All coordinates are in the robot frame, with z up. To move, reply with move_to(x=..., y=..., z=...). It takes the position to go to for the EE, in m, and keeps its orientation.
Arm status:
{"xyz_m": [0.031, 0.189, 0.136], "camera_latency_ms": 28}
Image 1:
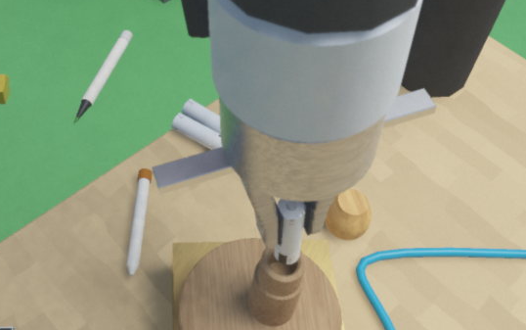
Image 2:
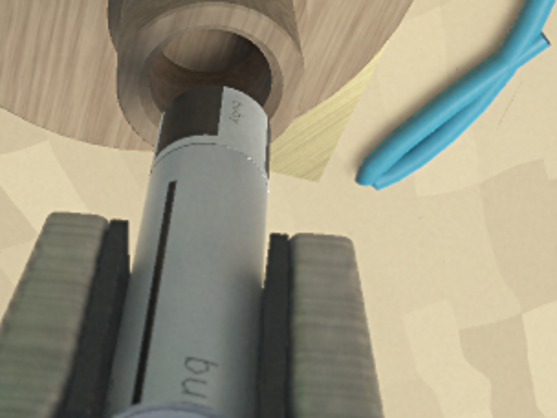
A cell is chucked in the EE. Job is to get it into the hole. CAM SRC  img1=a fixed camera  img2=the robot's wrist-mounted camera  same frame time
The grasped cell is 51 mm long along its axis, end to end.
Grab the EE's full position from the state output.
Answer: [0.031, 0.189, 0.136]
